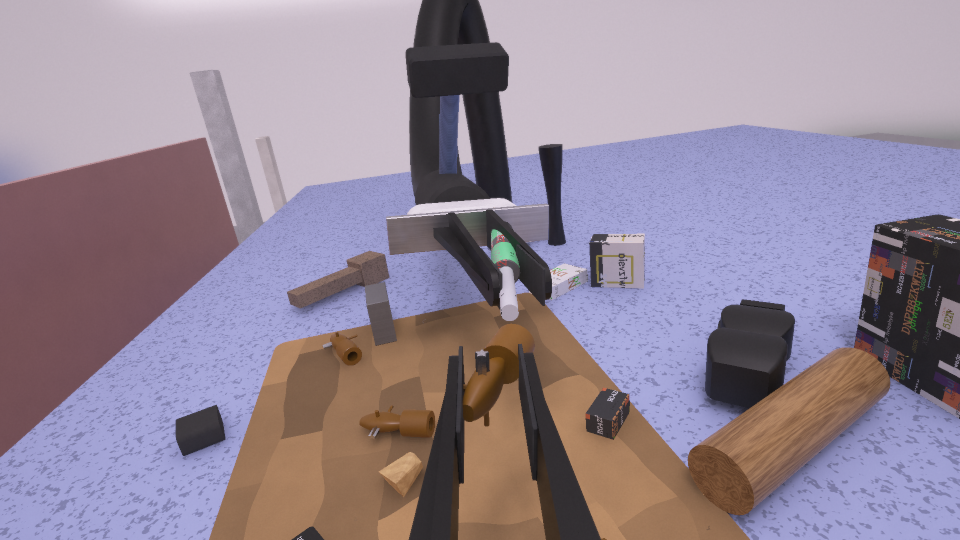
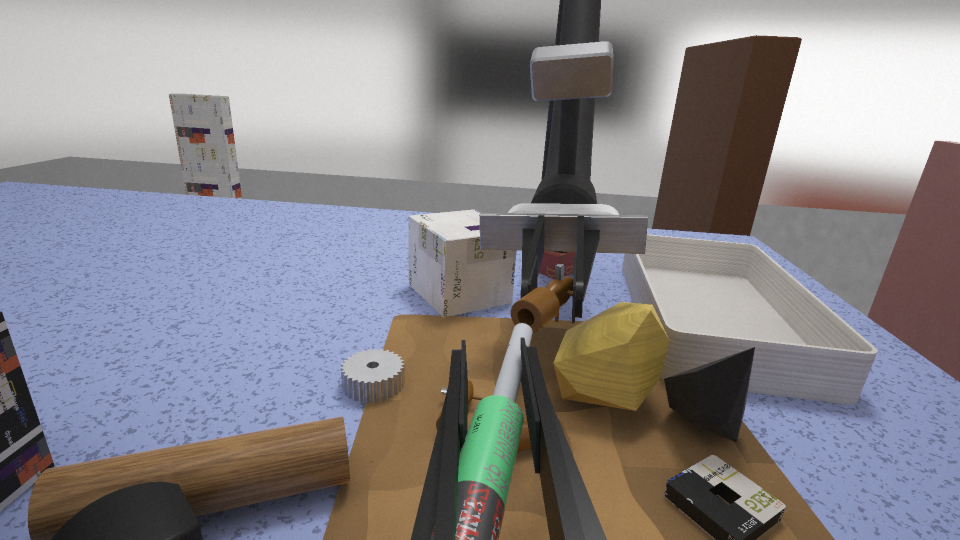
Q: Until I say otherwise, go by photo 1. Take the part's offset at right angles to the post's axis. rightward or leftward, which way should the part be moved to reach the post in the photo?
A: leftward
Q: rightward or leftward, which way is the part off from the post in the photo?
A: rightward
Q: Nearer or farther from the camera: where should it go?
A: nearer
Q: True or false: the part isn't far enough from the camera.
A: False
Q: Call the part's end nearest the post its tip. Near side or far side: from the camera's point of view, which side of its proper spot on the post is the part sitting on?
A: Far side
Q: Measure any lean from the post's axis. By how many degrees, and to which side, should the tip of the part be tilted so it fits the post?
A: 22° to the left
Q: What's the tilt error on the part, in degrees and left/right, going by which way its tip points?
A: 22° right
